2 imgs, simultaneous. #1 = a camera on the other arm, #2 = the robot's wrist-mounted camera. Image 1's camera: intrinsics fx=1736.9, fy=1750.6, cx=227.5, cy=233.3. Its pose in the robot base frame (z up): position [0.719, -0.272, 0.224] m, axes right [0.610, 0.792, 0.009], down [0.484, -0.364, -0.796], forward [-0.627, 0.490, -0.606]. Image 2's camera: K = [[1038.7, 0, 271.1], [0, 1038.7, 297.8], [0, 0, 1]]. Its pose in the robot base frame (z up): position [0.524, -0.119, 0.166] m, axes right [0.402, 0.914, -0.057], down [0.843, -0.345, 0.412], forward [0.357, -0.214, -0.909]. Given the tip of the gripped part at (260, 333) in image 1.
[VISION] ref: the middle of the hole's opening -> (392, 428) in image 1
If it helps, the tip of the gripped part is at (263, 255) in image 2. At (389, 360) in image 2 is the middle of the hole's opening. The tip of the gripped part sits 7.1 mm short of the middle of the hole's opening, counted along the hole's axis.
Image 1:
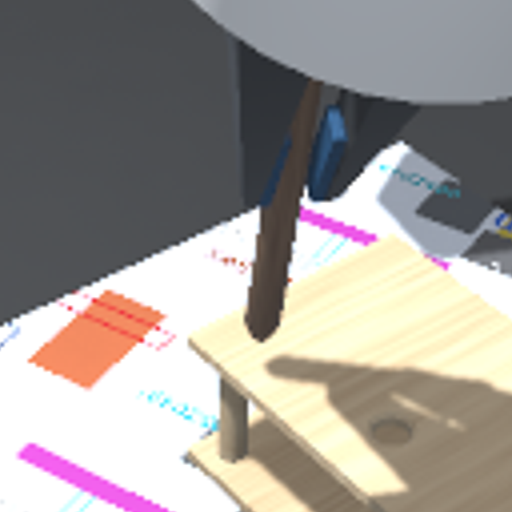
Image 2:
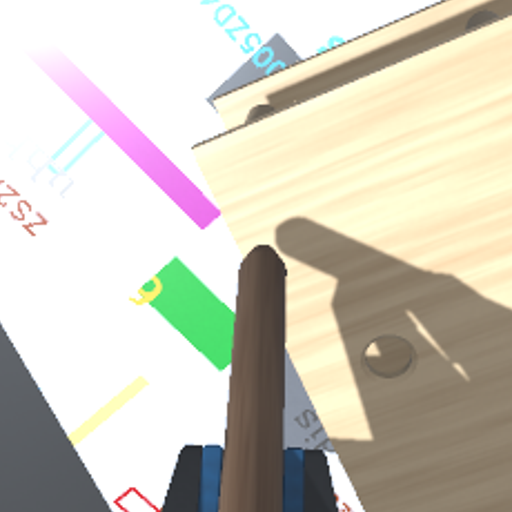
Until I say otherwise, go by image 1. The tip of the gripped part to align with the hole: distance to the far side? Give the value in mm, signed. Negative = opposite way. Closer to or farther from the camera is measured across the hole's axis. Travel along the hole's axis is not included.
-11.3

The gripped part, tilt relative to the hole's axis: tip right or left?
Left

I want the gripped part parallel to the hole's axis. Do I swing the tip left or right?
Right

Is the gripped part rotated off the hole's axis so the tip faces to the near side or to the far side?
Far side

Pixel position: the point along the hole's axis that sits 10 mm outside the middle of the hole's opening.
(396, 378)

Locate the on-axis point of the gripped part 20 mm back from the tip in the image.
(274, 246)

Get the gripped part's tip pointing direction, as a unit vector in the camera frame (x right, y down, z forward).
[-0.09, 0.67, 0.74]

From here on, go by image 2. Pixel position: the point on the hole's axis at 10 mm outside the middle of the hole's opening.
(392, 398)

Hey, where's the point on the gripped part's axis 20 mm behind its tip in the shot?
(258, 363)

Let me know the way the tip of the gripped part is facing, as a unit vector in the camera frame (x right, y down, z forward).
[0.02, -0.59, 0.81]

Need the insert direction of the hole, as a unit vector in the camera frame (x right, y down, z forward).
[0.06, -0.41, 0.91]

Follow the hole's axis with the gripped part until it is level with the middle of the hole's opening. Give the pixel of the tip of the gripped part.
(267, 234)

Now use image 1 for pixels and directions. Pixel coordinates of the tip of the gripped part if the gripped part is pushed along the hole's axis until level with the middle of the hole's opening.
(259, 369)

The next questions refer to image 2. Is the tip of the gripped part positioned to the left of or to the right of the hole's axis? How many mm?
15.8 mm left

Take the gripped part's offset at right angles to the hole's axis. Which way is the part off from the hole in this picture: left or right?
left
